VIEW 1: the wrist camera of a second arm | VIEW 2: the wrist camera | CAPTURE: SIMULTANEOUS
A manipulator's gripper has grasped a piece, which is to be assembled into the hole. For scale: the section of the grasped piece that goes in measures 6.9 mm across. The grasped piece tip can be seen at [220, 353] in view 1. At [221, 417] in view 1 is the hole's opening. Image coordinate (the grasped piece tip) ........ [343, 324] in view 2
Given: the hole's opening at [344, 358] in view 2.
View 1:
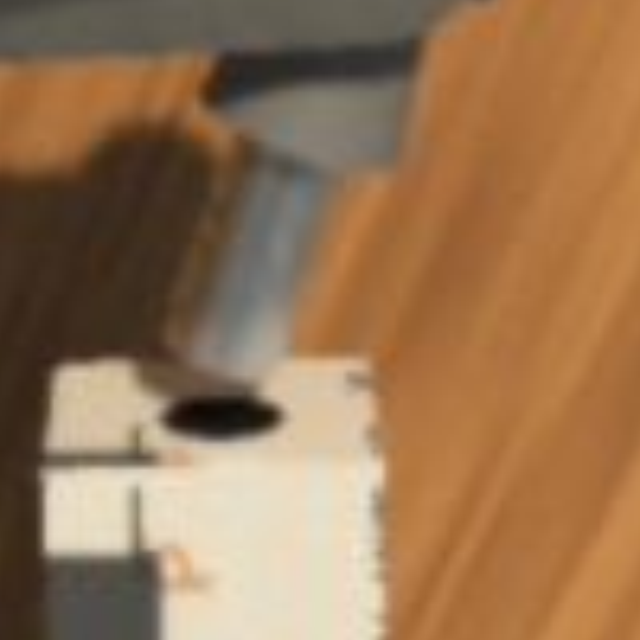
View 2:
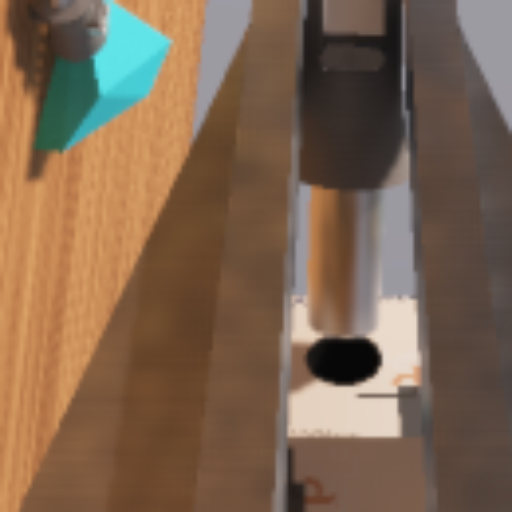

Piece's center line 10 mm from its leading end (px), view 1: [277, 191]
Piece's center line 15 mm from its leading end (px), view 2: [348, 160]
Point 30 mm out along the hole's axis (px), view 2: [342, 75]
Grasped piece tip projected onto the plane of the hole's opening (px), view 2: [343, 358]
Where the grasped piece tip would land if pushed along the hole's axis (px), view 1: [221, 417]
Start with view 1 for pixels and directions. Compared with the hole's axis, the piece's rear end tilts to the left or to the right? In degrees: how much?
19° right
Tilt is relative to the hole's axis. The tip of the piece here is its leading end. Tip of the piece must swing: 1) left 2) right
2
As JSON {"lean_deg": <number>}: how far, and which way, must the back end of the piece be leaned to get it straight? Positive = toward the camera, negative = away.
{"lean_deg": -2}
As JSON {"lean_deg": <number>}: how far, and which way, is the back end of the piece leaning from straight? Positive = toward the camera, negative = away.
{"lean_deg": 2}
